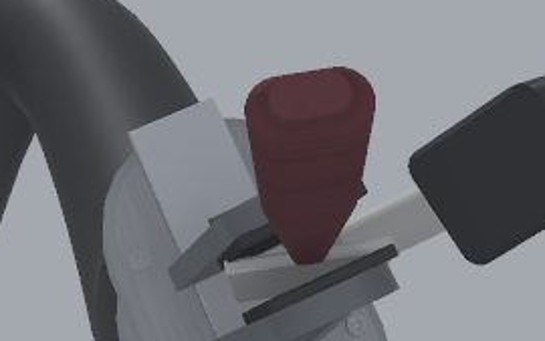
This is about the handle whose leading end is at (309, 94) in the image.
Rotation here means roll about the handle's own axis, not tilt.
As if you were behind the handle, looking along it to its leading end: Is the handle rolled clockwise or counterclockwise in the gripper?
Counterclockwise
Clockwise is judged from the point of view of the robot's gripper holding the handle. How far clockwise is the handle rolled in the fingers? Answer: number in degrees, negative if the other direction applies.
-16
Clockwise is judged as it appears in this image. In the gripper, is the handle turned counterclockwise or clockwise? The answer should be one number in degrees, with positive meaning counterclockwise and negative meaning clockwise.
-16
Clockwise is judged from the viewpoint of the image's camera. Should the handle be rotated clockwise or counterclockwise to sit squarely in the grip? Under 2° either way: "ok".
Counterclockwise
